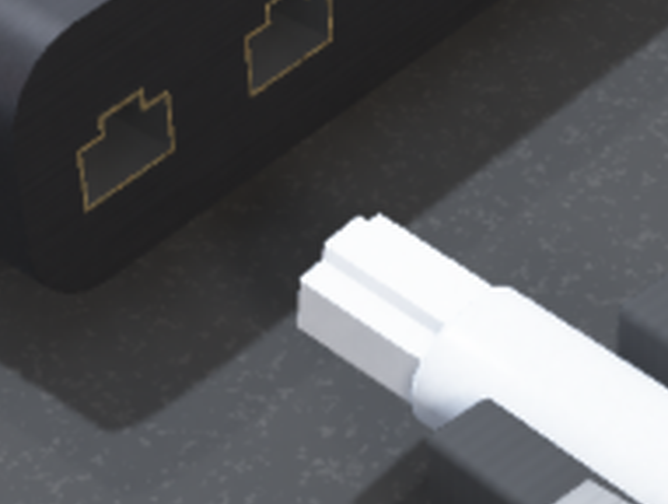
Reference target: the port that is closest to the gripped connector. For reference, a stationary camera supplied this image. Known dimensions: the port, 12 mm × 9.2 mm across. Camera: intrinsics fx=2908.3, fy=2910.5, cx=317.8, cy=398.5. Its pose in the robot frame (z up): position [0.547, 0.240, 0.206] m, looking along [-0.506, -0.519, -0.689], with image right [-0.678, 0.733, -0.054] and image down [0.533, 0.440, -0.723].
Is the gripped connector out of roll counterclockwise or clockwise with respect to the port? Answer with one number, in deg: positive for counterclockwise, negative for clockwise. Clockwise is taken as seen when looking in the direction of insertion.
0
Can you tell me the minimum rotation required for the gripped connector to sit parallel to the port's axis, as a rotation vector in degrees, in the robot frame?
[8, 0, -2]
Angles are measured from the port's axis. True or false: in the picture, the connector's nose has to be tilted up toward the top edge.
False
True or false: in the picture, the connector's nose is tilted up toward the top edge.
True
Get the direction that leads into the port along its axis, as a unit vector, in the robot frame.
[0.00, -1.00, 0.00]
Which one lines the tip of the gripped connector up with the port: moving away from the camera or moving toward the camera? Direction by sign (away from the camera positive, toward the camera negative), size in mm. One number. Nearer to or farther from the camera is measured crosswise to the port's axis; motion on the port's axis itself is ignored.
0.2
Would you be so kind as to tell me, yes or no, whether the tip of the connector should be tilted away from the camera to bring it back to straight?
Yes
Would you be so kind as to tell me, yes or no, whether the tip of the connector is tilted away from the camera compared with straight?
No
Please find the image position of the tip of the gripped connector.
[336, 269]
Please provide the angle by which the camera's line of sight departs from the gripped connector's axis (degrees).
66 degrees
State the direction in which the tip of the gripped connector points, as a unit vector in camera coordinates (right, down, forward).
[-0.76, -0.52, 0.39]
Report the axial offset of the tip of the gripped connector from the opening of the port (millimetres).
28.9 mm
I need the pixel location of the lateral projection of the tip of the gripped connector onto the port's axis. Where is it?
[337, 270]
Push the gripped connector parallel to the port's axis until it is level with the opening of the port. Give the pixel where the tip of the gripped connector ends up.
[125, 150]
